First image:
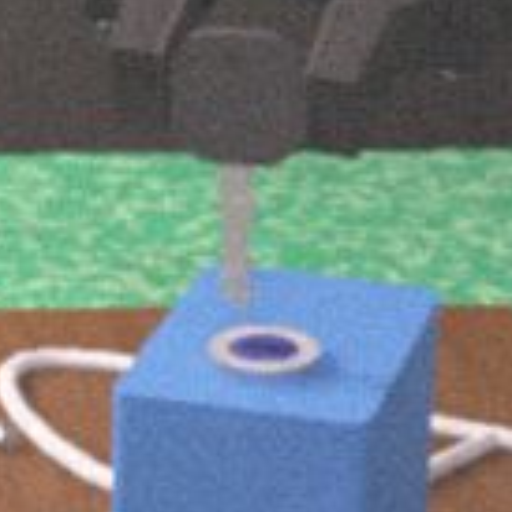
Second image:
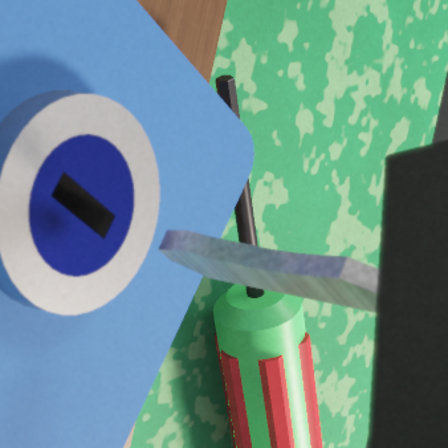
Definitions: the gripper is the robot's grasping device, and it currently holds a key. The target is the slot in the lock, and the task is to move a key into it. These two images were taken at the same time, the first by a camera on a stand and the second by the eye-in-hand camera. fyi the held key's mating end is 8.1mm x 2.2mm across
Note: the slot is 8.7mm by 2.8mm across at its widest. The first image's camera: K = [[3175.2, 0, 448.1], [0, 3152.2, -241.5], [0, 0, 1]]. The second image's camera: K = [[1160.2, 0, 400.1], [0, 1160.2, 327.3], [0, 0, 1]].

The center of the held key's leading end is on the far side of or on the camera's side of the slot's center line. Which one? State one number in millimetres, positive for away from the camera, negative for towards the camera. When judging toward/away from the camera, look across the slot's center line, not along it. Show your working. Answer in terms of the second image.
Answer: The second image: tip at (168, 245), slot at (84, 206)
The first image: tip at (242, 307), slot at (264, 348)
Let g be the gap along the axis, d the offset away from the second image's camera, and s the offset downward in the second image
s ≈ 2.1 mm
In the second image it looks 8.5 mm out along the axis: 0.71 g + 0.7 d - 0.01 s = 8.5
In the first image it looks -4.4 mm across the axis (right is positive): -0.99 d - 0.12 s = -4.4
Solving: g = 7.9 mm, d = 4.2 mm
=> +4.2
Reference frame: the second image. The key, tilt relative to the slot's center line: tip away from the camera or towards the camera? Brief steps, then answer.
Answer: Tip at (168, 245)
20 mm back along its center line: (344, 280)
If it were straight, that would be at (338, 281)
The difference has a component of 6.4 px away from the camera
At about 5.82 px/mm, that's 6.4 / 5.82 = 1.1 mm
Its tail end leans asin(1.1 / 20) = 3° that way, so its tip points towards the camera
=> Towards
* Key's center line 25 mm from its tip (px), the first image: (240, 188)
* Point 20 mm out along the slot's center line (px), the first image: (267, 252)
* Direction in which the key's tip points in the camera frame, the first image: [0.00, 0.97, 0.24]
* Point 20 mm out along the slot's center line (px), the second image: (246, 238)
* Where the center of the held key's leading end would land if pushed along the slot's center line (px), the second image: (109, 232)
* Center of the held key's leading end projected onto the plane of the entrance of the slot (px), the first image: (241, 344)
